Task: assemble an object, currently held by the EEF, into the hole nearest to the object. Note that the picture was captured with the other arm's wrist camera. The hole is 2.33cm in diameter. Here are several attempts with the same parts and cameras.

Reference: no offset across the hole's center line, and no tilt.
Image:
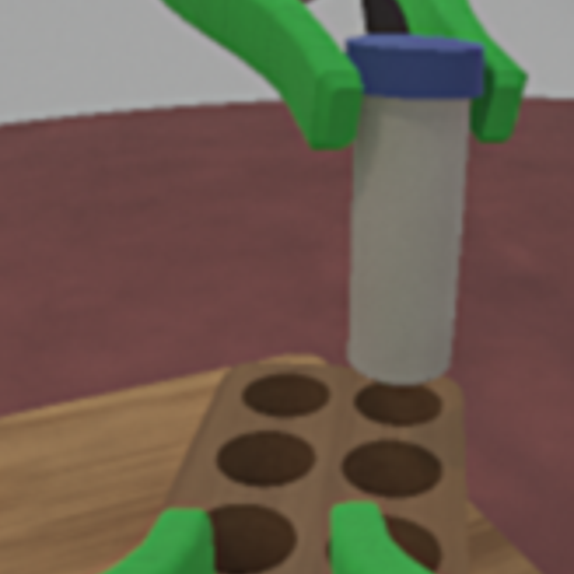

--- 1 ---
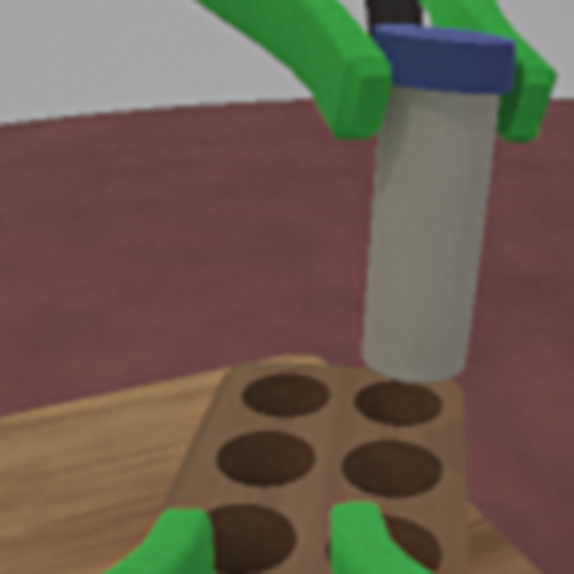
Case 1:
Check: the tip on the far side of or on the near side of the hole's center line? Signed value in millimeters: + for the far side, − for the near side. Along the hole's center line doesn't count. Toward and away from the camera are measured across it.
-2.8

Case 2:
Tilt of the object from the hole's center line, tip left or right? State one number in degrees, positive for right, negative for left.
-2
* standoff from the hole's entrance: 29.2 mm
